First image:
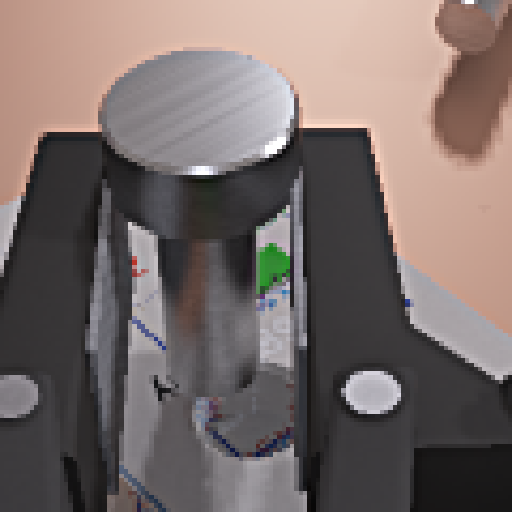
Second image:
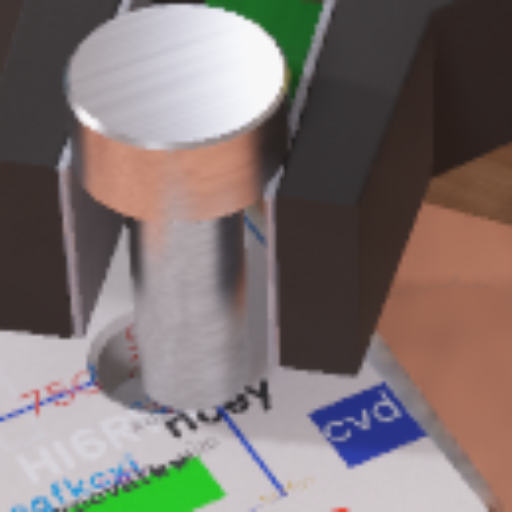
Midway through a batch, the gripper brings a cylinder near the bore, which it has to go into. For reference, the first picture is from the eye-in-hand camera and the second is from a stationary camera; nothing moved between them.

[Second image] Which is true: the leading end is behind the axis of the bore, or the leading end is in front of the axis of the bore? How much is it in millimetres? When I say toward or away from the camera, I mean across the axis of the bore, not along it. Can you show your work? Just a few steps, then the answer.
The second image: leading end at [194, 370], bore at [163, 358]
The first image: leading end at [213, 362], bore at [251, 408]
Let g be the gap along the axis, d the offset away from the second image's camera, and s the offset to the right in the second image
s ≈ 2.8 mm
In the second image it looks -1.3 mm out along the axis: 0.7 g + 0.71 d = -1.3
In the first image it looks 5.3 mm out along the axis: 0.64 g - 0.75 d - 0.19 s = 5.3
Solving: g = 3.2 mm, d = -5.0 mm
Final answer: 5.0 mm in front
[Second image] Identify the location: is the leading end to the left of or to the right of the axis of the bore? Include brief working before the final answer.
Leading end at [194, 370], bore at [163, 358]
Gap along the axis ≈ 3.2 mm
Pushed straight in, it lands at [195, 394]
Its miss has a component of 30.0 px to the right
Scale that way ≈ 10.65 px/mm
Offset = 30.0 / 10.65 = 2.8 mm
Final answer: Right
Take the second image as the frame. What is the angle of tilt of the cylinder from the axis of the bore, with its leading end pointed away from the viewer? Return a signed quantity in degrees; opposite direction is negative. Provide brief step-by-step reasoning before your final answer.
Leading end at [194, 370]
30 mm back along its center line: [179, 128]
If it were straight, that would be at [180, 127]
The difference has a component of 0.2 px toward the viewer
At about 7.63 px/mm, that's 0.2 / 7.63 = 0.0 mm
Its tail end leans asin(0.0 / 30) = 0° that way
Final answer: 0
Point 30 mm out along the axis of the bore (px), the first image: [243, 208]
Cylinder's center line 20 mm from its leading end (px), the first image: [205, 231]
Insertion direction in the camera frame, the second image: [-0.04, 0.70, 0.71]
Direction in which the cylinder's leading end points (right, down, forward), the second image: [-0.03, 0.70, 0.71]
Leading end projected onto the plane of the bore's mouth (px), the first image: [215, 381]
